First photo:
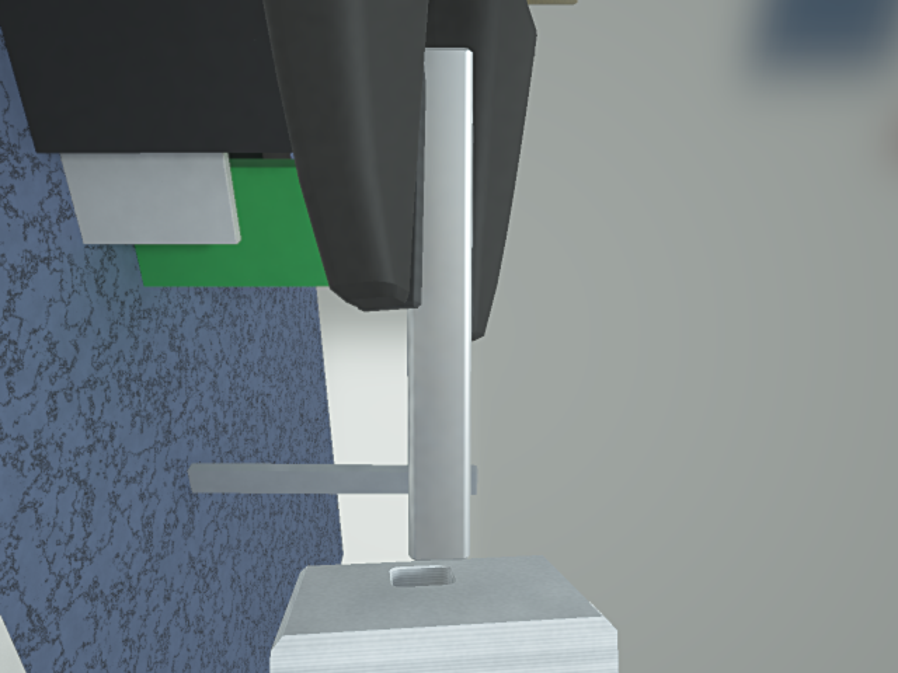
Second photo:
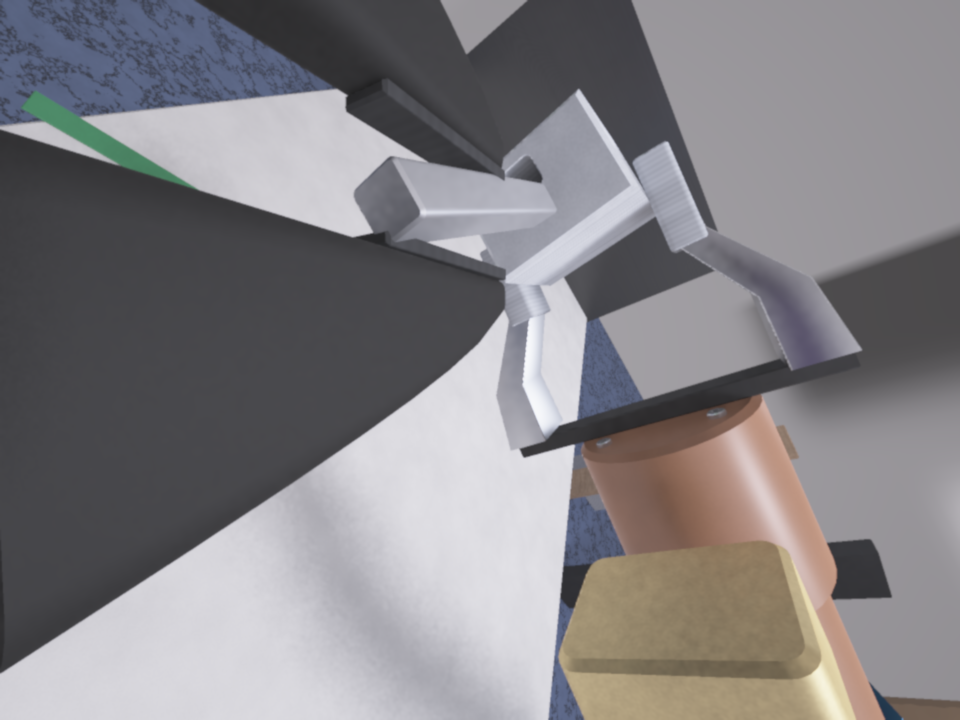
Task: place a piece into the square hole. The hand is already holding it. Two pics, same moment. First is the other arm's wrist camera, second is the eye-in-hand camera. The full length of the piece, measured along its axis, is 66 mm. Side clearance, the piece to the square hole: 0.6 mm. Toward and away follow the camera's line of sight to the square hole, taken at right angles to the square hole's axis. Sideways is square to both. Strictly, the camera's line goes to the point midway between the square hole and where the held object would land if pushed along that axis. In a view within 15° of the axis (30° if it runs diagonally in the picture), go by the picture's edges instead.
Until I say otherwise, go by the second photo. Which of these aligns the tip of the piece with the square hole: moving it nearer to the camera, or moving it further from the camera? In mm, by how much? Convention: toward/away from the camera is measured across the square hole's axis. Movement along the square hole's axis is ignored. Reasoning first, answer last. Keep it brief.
The second photo: tip at (537, 205), square hole at (522, 178)
The first photo: tip at (438, 547), square hole at (421, 575)
Let g be the gap along the axis, d the offset away from the second photo's camera, and s the offset downward in the second photo
s ≈ 4.3 mm
In the second photo it looks -6.8 mm out along the axis: 0.47 g + 0.88 d - 0.03 s = -6.8
In the first photo it looks 3.7 mm out along the axis: 0.96 g + 0.25 d - 0.16 s = 3.7
Solving: g = 7.6 mm, d = -11.6 mm
=> further, 11.6 mm

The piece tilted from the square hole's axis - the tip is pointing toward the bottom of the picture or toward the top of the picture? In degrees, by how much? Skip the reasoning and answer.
up, 6°

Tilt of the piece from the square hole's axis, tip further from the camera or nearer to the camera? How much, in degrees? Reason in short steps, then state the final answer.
Tip at (537, 205)
50 mm back along its center line: (447, 204)
If it were straight, that would be at (418, 146)
The difference has a component of 45.8 px nearer to the camera
At about 5.2 px/mm, that's 45.8 / 5.2 = 8.8 mm
Its rear end leans asin(8.8 / 50) = 10° that way, so its tip points further from the camera
=> further, 10°

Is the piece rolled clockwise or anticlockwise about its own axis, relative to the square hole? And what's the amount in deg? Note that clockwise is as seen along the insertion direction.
clockwise, 5°

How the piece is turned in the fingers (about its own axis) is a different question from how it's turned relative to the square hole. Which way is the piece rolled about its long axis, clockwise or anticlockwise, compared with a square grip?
anticlockwise

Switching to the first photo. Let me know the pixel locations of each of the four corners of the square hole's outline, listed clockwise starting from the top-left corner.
(391, 567), (447, 565), (455, 583), (393, 586)

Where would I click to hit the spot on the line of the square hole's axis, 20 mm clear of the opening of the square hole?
(421, 449)

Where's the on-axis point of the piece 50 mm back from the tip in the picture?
(438, 187)

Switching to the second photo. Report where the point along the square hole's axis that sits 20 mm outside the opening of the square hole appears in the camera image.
(488, 157)

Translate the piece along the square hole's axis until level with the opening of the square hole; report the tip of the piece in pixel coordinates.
(547, 211)

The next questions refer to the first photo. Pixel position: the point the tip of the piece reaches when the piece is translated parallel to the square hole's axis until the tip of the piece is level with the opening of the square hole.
(439, 602)

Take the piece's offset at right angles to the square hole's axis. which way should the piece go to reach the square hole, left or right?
left

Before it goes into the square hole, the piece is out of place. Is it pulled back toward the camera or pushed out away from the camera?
Pulled back
